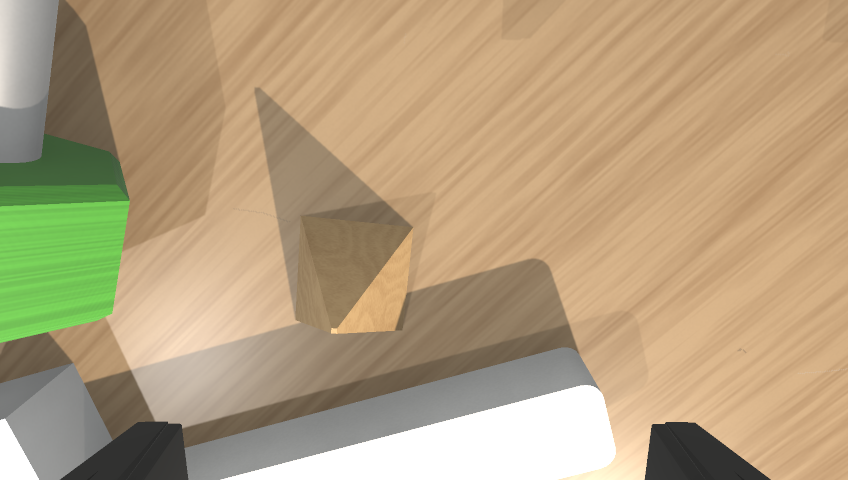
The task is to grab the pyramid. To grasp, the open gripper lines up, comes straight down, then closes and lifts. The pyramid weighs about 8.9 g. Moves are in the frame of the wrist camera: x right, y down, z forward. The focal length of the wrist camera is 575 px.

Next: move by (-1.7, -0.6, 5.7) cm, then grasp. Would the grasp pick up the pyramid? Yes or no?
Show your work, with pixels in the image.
Open fingertips: (214, 340) and (480, 340)
Their height above the table: 3.7 cm
Way in: clear.
The fingers overlap it by 0.2 cm from their tips.
Width at the pads: 0.3 cm
Once gripped, the pads press on it about 25° from head-on.
Weight: about 8.9 g
Center of mass: (348, 286), 0.0 cm horizontally from the middle of where it's gripped
The pads can hold that.
Answer: Yes
